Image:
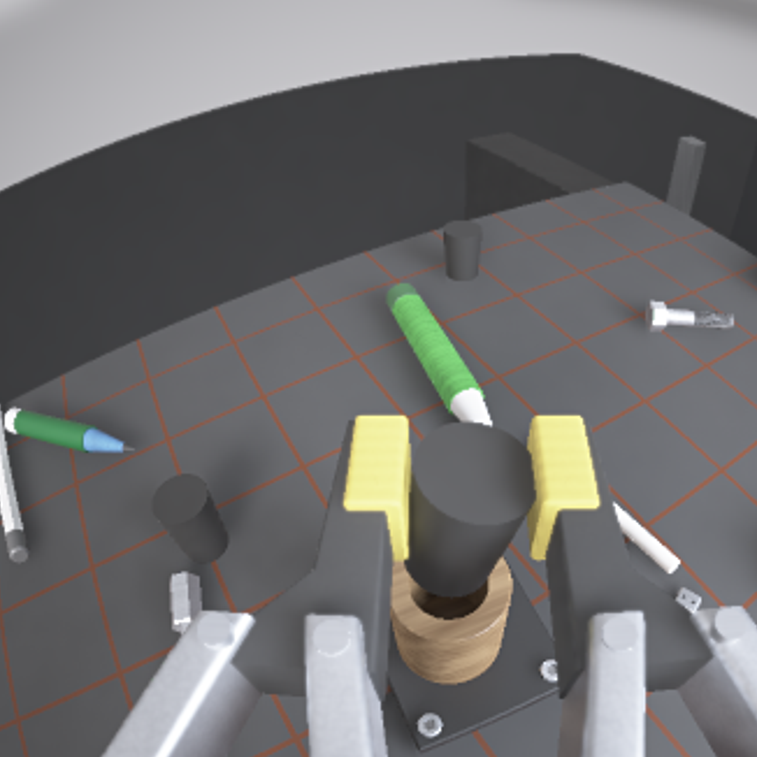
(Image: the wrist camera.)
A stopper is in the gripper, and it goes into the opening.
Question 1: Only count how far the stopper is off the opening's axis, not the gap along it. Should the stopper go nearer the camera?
No
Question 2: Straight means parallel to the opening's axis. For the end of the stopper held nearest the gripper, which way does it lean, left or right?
right
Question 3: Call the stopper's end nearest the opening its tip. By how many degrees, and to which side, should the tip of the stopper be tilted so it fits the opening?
10° to the right
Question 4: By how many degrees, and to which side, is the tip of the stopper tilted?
10° to the left
